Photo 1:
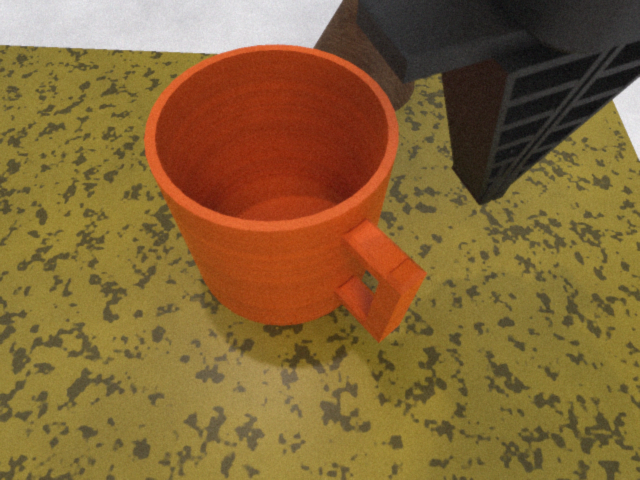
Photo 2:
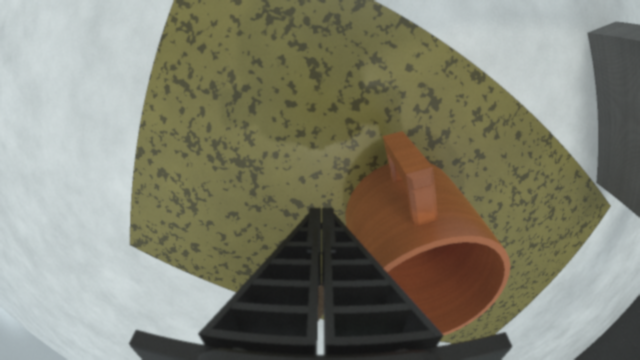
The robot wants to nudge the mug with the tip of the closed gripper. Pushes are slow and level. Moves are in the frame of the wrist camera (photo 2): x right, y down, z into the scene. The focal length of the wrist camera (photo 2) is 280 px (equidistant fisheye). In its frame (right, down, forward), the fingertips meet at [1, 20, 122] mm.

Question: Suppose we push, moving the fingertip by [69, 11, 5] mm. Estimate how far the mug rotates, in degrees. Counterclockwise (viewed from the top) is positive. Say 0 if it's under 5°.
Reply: -35

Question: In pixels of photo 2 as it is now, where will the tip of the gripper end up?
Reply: [459, 240]

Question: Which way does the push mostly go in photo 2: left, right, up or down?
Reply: right

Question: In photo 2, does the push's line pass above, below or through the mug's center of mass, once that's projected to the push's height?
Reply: Above it

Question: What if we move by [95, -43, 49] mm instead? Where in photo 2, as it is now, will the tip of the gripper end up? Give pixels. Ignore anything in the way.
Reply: [462, 144]

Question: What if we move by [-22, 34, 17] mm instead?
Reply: [278, 282]
